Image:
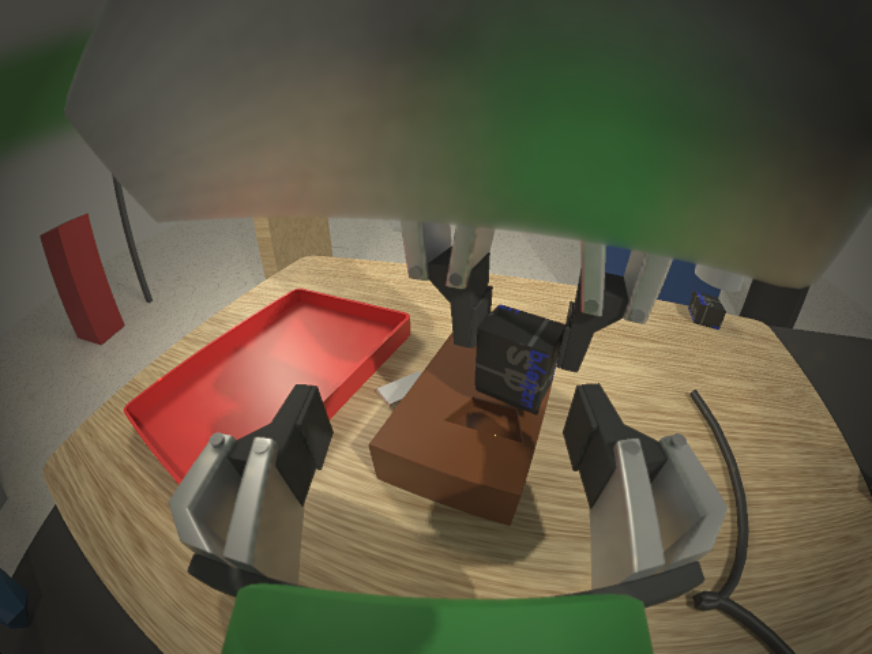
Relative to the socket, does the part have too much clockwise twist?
Yes.

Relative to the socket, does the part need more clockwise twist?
No.

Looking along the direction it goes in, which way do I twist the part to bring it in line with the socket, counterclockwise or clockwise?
Twist it 10° counterclockwise.

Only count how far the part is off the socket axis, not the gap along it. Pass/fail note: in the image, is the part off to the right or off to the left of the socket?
Off to the right

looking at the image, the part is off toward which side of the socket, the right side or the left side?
the right side

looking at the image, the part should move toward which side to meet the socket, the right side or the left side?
the left side

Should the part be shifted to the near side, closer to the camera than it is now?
Yes

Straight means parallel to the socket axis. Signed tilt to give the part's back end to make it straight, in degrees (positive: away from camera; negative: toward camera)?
+3°
